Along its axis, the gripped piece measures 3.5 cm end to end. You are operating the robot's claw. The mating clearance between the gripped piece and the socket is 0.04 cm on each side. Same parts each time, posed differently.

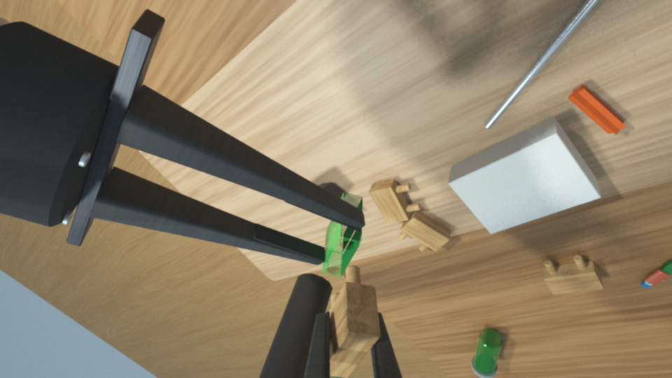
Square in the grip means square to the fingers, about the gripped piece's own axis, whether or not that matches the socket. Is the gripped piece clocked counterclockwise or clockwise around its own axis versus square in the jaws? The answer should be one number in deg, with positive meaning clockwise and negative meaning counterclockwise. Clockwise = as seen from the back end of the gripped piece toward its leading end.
18
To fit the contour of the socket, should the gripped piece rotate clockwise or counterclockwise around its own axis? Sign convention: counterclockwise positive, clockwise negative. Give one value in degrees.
0
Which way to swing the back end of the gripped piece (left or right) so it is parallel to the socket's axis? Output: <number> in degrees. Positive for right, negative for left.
-5
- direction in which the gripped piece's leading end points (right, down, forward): [-0.02, -0.67, 0.74]

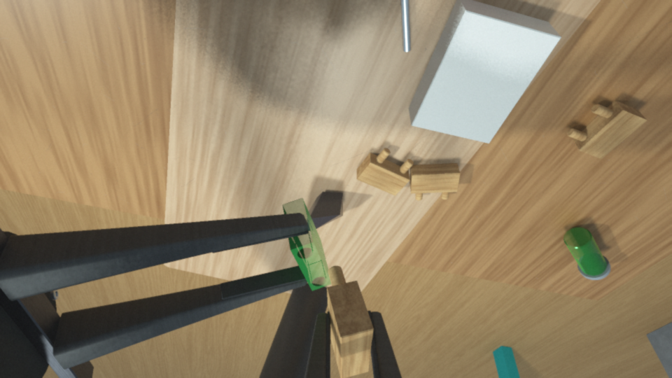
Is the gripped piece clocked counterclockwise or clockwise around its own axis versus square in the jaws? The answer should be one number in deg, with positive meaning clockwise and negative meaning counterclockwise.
0
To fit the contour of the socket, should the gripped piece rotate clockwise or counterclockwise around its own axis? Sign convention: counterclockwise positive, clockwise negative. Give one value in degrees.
13
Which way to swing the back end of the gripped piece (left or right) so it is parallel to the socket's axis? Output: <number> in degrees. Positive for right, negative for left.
-1
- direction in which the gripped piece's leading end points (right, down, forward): [-0.25, -0.66, 0.71]

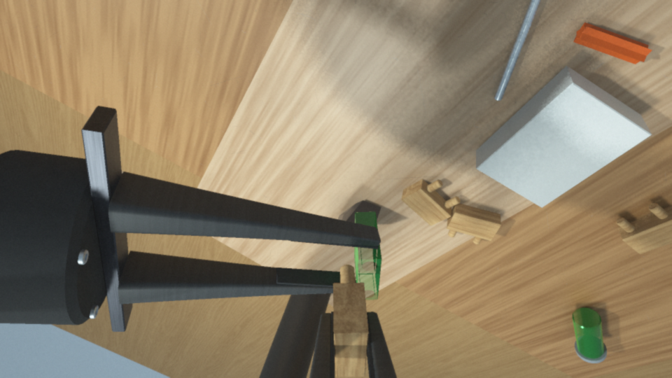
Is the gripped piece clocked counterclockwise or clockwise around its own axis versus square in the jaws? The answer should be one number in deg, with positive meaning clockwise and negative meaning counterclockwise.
0
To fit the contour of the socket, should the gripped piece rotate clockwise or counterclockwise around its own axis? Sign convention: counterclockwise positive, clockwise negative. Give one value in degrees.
0
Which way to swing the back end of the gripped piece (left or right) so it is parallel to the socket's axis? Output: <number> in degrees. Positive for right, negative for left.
0
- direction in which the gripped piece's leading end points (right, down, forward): [-0.02, -0.67, 0.74]

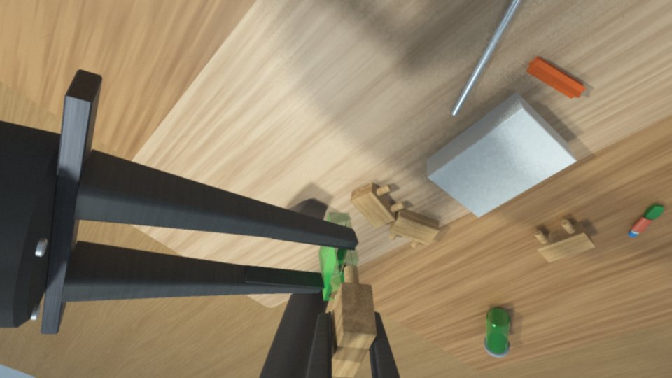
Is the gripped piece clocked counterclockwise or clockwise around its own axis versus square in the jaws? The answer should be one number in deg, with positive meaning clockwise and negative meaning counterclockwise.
12
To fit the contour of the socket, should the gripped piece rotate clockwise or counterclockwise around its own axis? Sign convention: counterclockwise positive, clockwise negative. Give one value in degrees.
0
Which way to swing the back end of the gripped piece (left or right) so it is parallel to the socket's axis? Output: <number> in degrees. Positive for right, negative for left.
6
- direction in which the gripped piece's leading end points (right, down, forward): [-0.02, -0.67, 0.74]

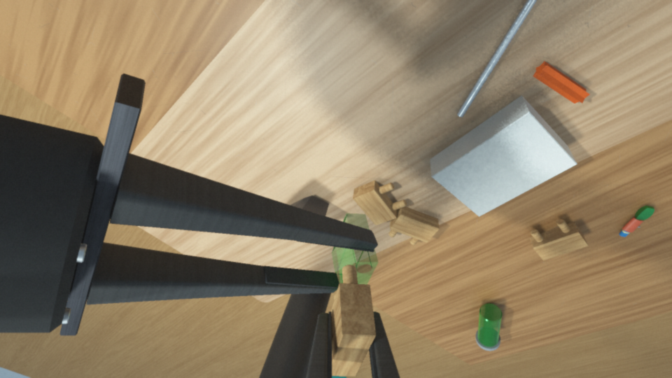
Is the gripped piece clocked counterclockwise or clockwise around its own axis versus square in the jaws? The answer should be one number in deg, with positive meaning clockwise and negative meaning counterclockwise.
10
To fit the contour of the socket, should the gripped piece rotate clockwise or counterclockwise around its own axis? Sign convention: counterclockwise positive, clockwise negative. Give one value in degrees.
-4
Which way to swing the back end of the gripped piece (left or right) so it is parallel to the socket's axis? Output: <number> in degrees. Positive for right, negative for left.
6
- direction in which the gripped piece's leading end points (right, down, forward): [-0.04, -0.69, 0.72]

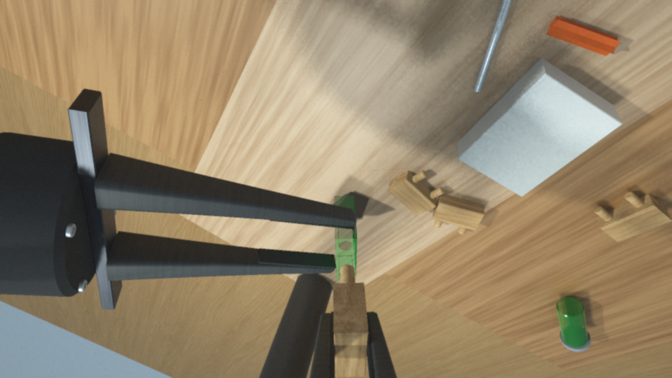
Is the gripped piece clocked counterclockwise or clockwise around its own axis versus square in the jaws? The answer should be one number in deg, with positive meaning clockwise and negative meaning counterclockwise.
0
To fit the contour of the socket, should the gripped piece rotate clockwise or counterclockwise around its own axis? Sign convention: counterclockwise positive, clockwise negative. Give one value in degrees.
0
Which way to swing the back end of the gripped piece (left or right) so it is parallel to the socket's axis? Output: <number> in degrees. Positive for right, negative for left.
0
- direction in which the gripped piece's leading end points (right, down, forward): [-0.02, -0.67, 0.74]

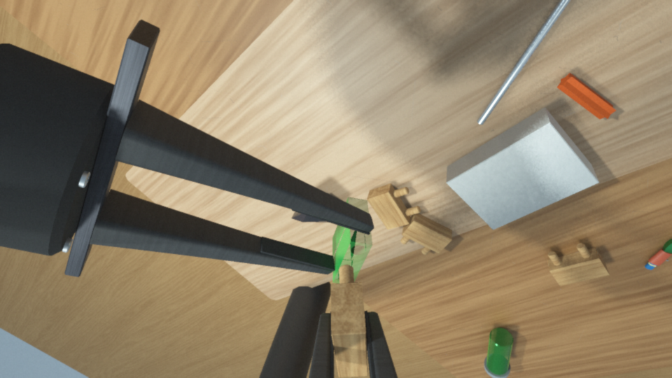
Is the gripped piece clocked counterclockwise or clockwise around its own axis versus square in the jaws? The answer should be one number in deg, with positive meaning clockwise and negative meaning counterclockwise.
-3
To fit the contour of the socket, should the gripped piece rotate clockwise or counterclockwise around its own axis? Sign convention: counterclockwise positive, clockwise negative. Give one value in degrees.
-19
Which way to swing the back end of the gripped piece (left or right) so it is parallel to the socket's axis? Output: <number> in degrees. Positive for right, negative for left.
0
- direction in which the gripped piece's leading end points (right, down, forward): [-0.02, -0.67, 0.74]
